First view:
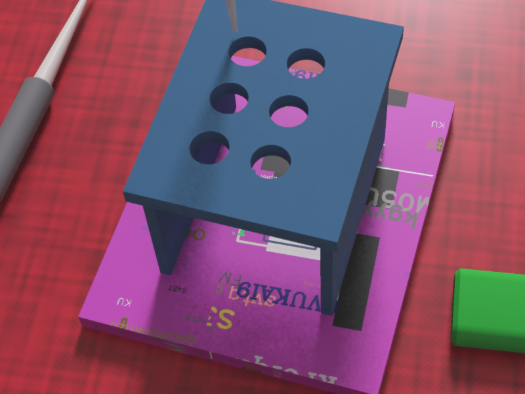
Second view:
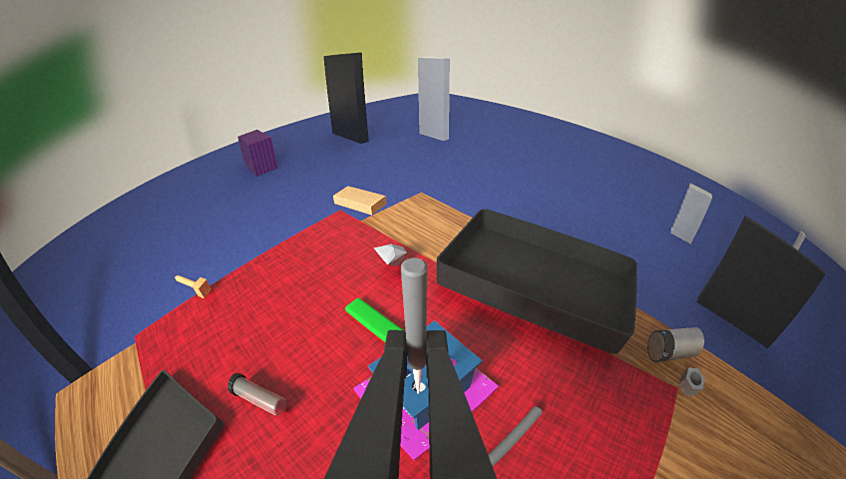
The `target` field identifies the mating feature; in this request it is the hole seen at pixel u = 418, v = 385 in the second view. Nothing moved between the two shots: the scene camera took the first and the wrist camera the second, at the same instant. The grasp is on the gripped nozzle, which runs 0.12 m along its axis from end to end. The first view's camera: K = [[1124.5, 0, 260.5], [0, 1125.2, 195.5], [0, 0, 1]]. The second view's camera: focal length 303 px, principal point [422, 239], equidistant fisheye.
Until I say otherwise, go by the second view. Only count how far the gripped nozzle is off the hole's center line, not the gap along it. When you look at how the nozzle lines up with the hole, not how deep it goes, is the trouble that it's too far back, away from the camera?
No

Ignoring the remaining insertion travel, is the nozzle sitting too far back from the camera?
No.

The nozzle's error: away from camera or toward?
Toward the camera.

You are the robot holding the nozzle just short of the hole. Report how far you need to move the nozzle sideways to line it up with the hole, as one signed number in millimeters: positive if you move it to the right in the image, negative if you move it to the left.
+0.7 mm

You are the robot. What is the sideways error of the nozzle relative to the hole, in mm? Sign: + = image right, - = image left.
-0.7 mm

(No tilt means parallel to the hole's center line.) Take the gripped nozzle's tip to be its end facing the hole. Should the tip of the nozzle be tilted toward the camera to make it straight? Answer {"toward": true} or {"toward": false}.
{"toward": true}

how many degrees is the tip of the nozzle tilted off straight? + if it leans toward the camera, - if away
-2.3°

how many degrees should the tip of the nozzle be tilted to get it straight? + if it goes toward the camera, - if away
+2.3°
